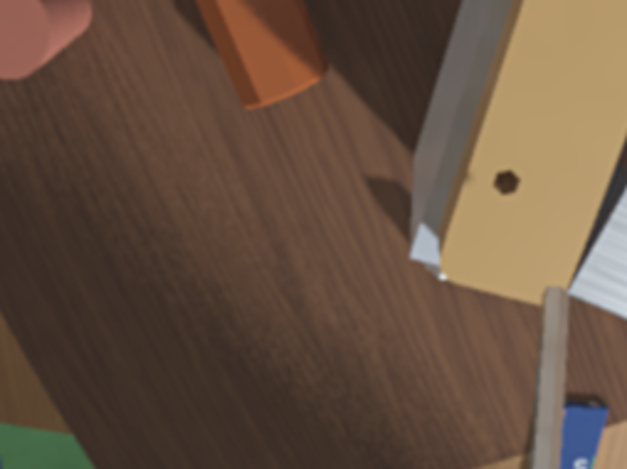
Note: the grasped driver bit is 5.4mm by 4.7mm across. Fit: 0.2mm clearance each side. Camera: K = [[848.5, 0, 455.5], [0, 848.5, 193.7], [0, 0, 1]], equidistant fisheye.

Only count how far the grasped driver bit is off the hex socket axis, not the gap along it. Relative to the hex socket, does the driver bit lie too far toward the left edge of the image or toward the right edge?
It lies too far toward the right edge.
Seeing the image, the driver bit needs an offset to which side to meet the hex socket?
The left
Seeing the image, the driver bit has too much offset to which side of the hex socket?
The right
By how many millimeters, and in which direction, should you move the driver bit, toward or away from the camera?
20 mm toward the camera
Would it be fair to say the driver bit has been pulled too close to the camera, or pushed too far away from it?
pushed
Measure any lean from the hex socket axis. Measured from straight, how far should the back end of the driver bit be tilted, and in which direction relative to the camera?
24°, toward the camera
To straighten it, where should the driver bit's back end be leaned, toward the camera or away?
It should be leaned toward the camera.
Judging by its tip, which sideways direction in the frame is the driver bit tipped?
Right
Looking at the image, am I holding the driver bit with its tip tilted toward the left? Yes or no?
No
